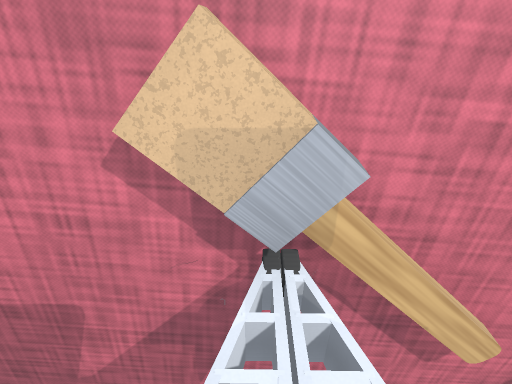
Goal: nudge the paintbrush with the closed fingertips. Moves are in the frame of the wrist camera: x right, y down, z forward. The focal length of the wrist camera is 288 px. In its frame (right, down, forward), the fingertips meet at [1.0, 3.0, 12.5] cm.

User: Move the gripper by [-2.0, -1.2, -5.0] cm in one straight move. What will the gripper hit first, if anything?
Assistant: The paintbrush

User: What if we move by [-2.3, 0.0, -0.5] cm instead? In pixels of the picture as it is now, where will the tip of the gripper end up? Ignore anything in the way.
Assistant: [225, 264]

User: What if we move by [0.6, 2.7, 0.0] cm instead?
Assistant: [294, 322]
